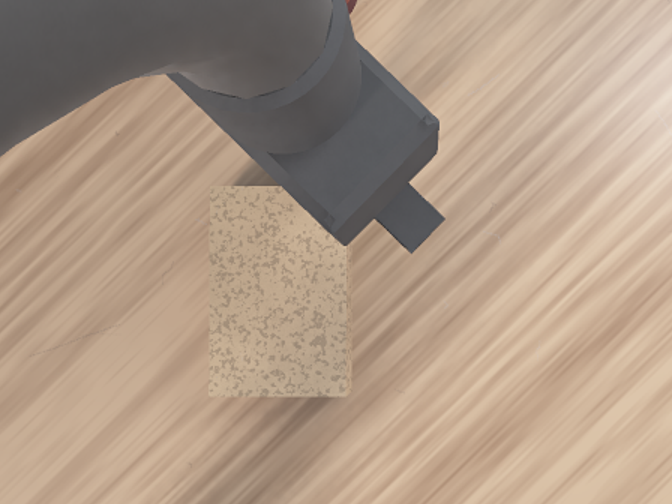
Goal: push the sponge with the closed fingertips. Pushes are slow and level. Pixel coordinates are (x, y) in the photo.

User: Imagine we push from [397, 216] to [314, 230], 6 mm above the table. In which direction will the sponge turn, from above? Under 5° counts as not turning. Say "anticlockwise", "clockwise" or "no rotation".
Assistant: anticlockwise

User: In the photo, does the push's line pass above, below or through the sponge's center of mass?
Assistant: Above it

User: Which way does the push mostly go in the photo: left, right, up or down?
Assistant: left
